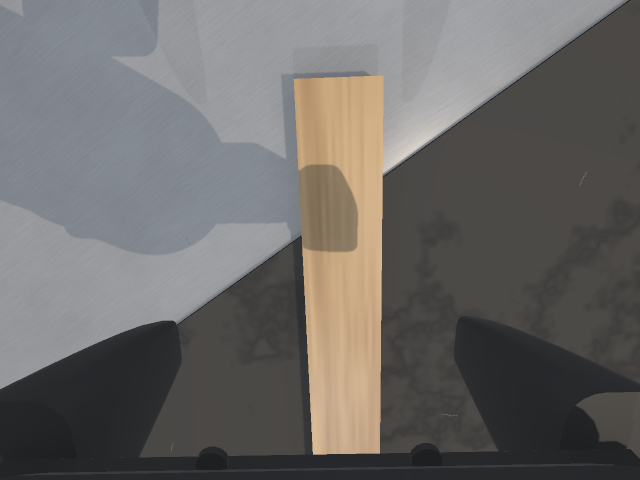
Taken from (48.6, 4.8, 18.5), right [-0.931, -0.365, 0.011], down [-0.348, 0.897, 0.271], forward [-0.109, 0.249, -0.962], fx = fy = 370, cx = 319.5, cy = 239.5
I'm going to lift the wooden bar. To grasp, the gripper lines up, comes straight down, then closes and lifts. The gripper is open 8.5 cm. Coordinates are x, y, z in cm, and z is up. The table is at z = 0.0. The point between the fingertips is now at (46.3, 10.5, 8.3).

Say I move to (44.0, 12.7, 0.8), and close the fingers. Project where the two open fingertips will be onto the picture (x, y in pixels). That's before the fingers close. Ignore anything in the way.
(262, 315) and (423, 313)

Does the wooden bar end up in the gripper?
Yes
